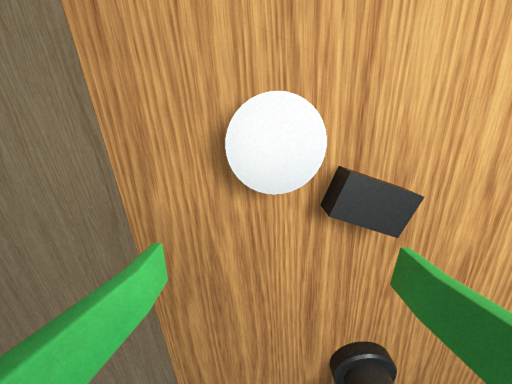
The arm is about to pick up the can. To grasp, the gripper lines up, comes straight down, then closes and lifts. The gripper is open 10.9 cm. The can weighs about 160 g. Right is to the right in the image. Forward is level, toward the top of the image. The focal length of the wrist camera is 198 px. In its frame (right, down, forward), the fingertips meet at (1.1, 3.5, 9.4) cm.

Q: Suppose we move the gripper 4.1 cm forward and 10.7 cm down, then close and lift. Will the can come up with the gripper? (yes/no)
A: yes

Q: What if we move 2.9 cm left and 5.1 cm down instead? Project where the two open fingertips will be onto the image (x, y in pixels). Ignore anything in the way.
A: (157, 215) and (308, 218)

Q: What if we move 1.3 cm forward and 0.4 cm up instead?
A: (156, 243) and (407, 248)

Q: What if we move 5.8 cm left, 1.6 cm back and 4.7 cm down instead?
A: (119, 237) and (267, 240)

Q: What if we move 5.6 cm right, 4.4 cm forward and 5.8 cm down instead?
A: (275, 153) and (437, 155)
